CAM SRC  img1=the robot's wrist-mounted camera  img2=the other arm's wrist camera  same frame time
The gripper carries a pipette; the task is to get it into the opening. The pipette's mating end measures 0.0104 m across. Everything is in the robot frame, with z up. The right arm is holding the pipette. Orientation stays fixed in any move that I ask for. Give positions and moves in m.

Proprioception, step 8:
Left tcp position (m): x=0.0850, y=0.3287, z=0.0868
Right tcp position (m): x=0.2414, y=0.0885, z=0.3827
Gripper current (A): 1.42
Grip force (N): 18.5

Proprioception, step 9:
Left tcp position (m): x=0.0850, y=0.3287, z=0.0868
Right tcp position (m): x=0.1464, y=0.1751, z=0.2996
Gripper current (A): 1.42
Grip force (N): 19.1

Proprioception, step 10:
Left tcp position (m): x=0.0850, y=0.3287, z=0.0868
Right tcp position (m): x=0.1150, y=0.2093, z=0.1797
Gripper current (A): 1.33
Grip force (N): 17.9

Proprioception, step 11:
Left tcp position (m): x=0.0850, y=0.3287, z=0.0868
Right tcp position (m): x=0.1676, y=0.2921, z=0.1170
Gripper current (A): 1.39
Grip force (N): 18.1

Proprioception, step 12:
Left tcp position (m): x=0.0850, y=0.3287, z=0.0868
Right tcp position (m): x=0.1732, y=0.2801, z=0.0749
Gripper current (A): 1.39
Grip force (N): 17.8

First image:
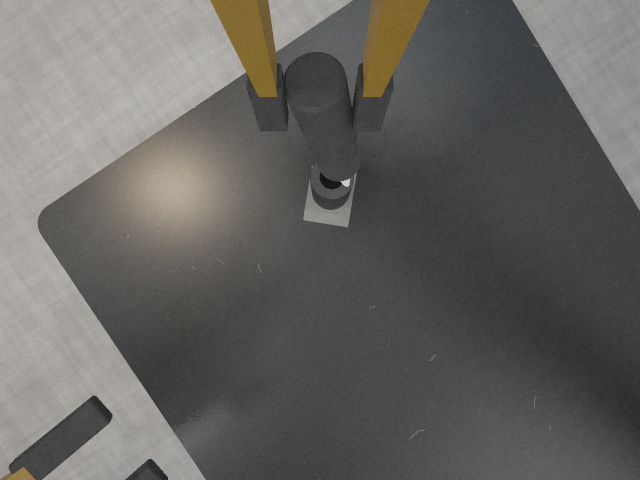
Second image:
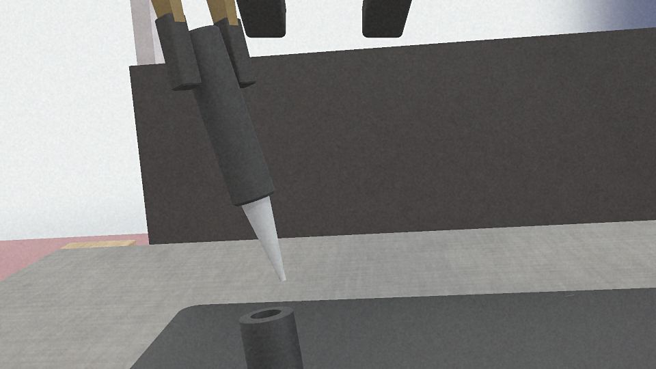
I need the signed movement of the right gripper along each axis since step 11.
x=0.0056, y=-0.0120, z=-0.0421
